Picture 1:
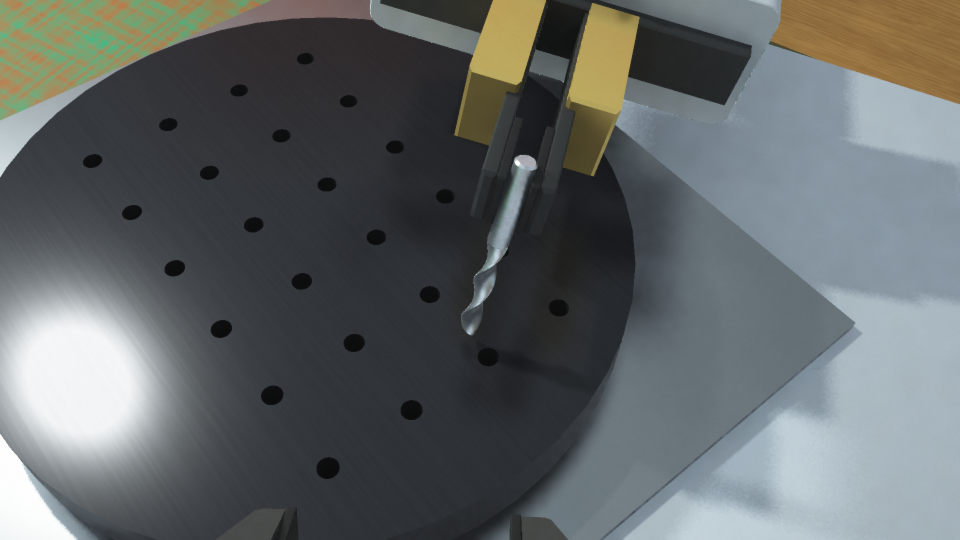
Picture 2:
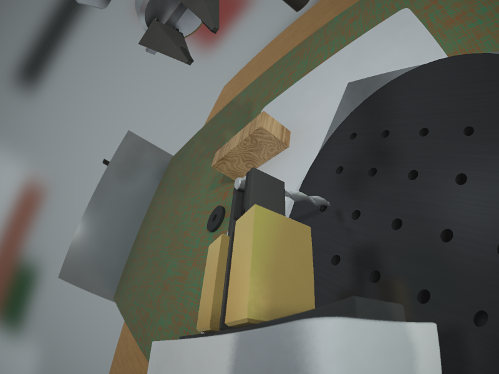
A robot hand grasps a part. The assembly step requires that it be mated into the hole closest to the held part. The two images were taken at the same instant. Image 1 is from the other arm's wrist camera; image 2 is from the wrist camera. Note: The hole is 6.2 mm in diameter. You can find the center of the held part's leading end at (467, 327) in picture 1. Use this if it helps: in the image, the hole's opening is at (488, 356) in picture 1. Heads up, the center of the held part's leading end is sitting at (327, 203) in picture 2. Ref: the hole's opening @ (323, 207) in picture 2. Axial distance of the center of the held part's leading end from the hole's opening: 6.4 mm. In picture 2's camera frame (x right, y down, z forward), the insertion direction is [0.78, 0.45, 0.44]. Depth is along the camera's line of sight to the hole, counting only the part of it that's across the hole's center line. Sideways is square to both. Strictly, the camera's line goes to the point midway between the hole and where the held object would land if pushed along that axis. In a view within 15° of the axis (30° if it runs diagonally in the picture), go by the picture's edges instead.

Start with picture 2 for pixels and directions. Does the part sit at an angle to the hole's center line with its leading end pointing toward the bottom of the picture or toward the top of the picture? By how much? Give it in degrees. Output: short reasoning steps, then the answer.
Leading end at (327, 203)
50 mm back along its center line: (256, 187)
If it were straight, that would be at (265, 160)
The difference has a component of 27.0 px toward the bottom of the picture
At about 2.0 px/mm, that's 27.0 / 2.0 = 13.5 mm
Its rear end leans asin(13.5 / 50) = 16° that way, so its leading end points toward the top of the picture
Answer: 16° up
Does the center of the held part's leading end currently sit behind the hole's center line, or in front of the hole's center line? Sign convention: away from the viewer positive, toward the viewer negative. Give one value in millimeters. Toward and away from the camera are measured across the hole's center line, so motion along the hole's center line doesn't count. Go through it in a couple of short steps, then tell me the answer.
Picture 2: leading end at (327, 203), hole at (323, 207)
Picture 1: leading end at (467, 327), hole at (488, 356)
Let g be the gap along the axis, d the offset away from picture 2's camera, and s the offset downward in picture 2
s ≈ -3.4 mm
In picture 2 it looks -0.5 mm out along the axis: 0.75 g + 0.67 d + 0.01 s = -0.5
In picture 1 it looks 7.8 mm out along the axis: 0.51 g - 0.76 d + 0.41 s = 7.8
Solving: g = 6.4 mm, d = -7.8 mm
Answer: -7.8
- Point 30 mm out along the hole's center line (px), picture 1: (493, 299)
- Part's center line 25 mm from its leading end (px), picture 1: (489, 266)
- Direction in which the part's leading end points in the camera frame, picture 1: [-0.25, 0.71, 0.66]
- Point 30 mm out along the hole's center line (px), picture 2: (291, 185)
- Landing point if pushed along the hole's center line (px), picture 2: (333, 207)
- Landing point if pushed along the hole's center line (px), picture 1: (466, 339)
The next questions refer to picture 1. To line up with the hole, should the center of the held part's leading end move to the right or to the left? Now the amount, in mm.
6.5 mm right
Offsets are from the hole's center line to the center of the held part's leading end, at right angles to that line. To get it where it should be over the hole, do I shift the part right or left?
right
